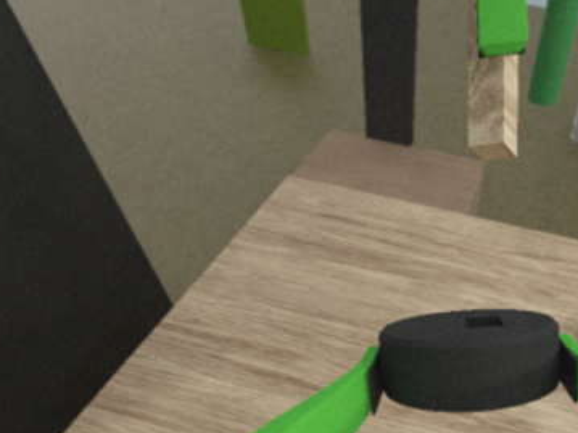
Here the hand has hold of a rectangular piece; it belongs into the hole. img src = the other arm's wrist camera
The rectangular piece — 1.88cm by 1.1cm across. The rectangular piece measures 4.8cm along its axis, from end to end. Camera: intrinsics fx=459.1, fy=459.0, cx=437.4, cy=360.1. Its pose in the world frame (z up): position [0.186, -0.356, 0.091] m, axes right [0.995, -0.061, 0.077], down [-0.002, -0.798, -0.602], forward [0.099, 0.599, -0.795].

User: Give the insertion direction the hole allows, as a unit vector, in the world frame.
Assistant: [0.09, -0.62, -0.78]
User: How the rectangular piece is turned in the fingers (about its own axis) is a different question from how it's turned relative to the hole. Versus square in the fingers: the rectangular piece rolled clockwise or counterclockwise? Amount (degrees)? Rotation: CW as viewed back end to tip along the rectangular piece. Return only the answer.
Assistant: 20.2° clockwise
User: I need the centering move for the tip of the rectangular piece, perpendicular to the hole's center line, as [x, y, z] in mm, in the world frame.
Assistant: [-7.6, -7.4, 5.1]
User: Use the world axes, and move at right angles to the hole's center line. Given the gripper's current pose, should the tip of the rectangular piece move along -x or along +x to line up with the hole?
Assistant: -x
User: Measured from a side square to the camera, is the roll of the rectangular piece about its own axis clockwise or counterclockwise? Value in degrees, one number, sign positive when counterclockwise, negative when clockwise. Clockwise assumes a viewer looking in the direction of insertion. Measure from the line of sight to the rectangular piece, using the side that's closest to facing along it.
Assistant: -14.6
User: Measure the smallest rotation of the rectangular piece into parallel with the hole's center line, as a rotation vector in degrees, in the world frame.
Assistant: [4, -2, 2]
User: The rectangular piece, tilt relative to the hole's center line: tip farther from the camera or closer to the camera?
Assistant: Closer
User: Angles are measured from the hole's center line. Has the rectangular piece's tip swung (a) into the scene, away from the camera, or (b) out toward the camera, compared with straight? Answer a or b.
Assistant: b
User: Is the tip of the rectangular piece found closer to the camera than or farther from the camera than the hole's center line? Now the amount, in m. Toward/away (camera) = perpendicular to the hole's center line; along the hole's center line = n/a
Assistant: Hard to tell from this view: somewhere between 0.0050 m farther and 0.0180 m farther. I'd look again from closer, or from another side.
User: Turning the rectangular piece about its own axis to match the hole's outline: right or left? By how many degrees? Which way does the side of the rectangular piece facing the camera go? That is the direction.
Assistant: 19.8° right
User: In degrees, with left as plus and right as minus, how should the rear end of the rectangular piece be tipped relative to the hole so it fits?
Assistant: +2.4°
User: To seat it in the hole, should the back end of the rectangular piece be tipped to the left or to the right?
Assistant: left
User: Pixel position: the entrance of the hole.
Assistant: (483, 321)
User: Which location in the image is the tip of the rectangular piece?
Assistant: (493, 151)
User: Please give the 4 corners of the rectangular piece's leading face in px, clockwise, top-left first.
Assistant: (468, 146), (503, 142), (516, 156), (485, 160)
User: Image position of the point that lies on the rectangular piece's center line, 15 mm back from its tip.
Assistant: (493, 101)
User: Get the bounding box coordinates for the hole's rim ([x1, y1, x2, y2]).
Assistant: [465, 315, 504, 328]
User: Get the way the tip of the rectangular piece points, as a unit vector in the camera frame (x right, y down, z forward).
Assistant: [0.02, 0.98, 0.18]
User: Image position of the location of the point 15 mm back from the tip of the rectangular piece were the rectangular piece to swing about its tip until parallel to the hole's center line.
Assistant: (491, 100)
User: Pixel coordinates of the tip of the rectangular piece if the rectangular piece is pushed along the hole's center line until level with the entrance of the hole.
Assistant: (500, 315)
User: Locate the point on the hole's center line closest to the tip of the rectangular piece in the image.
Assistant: (475, 147)
